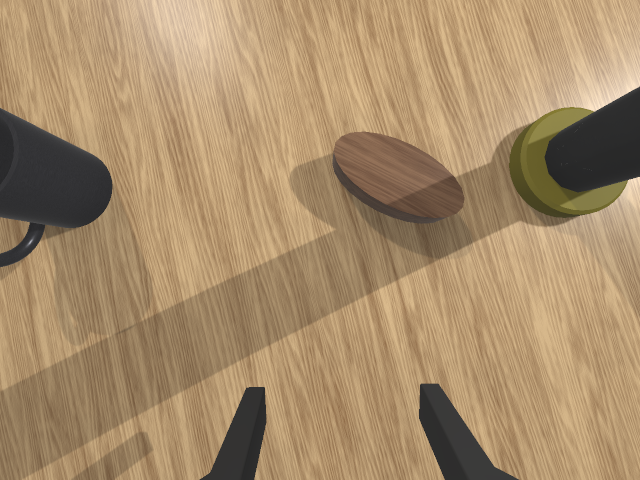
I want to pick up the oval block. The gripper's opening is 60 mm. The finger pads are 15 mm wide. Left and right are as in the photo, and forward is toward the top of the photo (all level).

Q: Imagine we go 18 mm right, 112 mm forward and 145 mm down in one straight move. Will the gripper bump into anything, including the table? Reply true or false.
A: true
